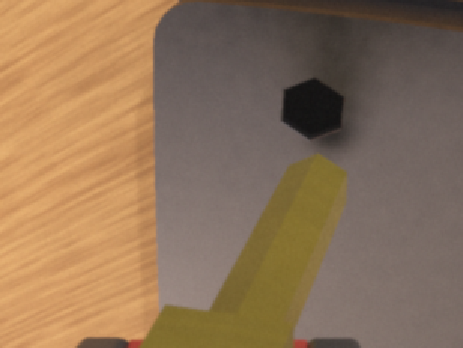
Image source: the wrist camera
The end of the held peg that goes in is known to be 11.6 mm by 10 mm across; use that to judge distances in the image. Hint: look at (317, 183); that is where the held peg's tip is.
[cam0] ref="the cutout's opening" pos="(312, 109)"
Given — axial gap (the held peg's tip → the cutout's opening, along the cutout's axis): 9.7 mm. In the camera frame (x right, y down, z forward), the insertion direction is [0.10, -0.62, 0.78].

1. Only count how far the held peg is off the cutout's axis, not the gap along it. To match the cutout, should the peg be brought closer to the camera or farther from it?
Closer
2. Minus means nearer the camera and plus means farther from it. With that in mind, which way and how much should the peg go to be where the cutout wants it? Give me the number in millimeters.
-8.4 mm
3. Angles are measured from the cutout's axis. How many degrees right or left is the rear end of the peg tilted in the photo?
7° left.
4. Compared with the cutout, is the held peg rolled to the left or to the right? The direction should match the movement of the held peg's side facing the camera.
left
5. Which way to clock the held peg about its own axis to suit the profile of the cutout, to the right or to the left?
right
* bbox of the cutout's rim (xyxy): [281, 79, 343, 139]
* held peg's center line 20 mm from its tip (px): (287, 247)
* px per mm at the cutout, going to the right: 5.8
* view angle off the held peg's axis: 32°
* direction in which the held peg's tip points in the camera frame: [0.22, -0.59, 0.78]
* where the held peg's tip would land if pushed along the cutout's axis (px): (323, 156)
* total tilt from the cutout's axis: 7°
